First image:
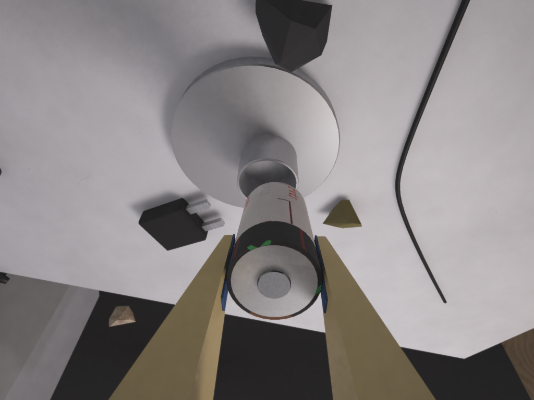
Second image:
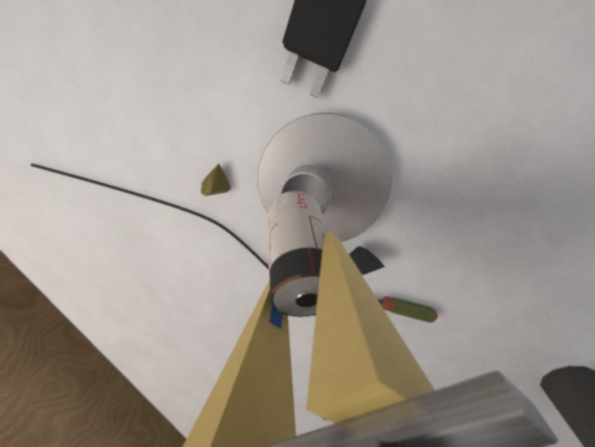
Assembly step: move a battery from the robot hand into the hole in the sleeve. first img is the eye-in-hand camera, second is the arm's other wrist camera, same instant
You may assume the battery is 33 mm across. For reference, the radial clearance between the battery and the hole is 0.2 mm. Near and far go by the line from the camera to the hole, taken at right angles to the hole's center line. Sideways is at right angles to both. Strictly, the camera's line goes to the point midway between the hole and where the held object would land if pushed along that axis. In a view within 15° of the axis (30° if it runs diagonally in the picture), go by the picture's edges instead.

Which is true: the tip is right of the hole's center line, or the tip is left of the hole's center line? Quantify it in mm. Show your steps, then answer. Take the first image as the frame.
Tip at x=275, y=211, hole at x=267, y=184
Gap along the axis ≈ 21.7 mm
Pushed straight in, it lands at x=275, y=184
Its miss has a component of 8.0 px right
Scale that way ≈ 1.72 px/mm
Offset = 8.0 / 1.72 = 4.7 mm
=> 4.7 mm right
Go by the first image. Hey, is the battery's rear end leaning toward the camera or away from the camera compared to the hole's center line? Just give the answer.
Toward
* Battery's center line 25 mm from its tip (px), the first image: x=274, y=233
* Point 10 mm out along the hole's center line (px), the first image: x=267, y=195
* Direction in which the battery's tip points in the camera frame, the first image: [0.03, -0.37, 0.93]
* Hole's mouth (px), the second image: x=304, y=197
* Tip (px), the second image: x=294, y=212
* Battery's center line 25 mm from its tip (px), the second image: x=298, y=240
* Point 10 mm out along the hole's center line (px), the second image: x=302, y=202
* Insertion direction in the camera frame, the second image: [0.16, -0.42, 0.89]
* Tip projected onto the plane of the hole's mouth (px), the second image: x=299, y=201
